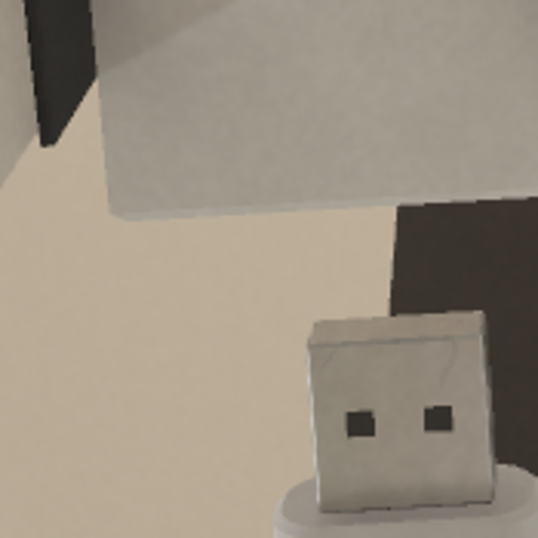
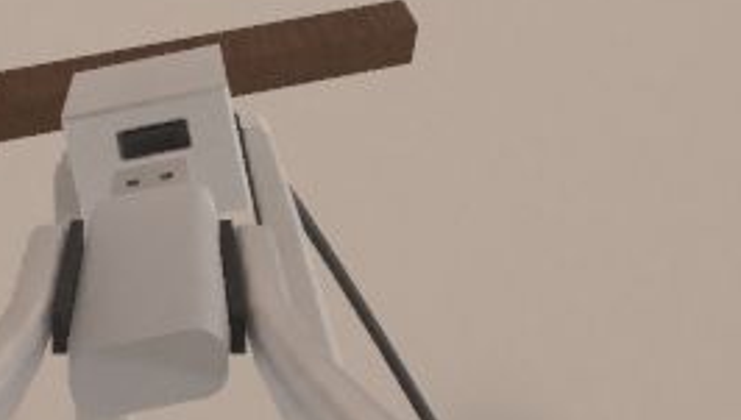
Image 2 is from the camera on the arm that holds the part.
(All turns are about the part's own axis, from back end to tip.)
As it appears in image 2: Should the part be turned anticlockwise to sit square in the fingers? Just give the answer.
no

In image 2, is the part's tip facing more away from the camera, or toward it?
away

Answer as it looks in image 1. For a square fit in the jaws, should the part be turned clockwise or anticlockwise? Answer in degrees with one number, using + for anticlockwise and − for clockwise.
+12
